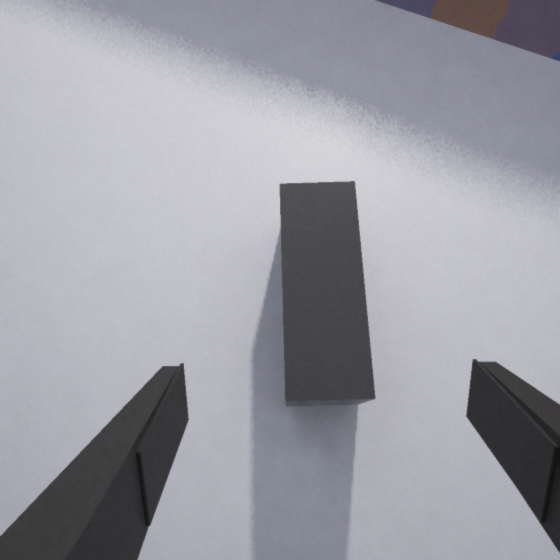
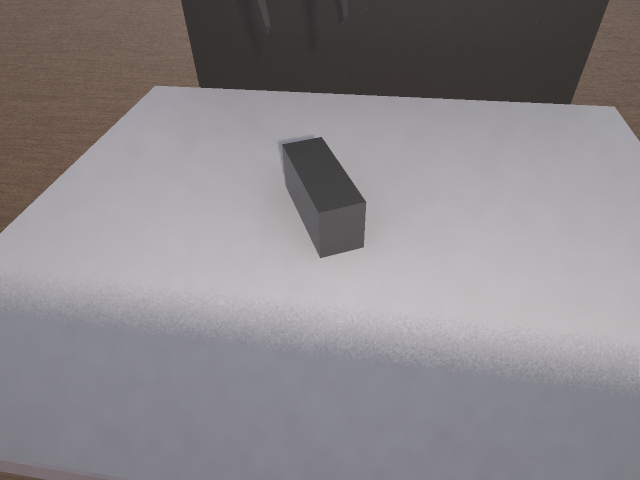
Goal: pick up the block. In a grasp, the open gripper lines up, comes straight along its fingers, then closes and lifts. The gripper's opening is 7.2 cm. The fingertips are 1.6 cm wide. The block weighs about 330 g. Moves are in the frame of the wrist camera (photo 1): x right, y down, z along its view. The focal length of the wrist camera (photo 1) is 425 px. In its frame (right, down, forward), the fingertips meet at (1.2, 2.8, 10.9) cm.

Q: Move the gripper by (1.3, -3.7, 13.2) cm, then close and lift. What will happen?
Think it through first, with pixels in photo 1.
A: Open fingertips: (260, 265) and (387, 263)
Their height above the table: 6.5 cm
Way in: clear.
Between the pads: nothing. They close 0.2 cm short of it.
Answer: The fingers miss it, and close on air.

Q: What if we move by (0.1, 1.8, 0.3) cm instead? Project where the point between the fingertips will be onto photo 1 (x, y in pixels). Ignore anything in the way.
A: (330, 457)

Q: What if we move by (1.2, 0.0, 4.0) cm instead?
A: (348, 360)

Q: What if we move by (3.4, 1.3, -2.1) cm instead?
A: (502, 479)
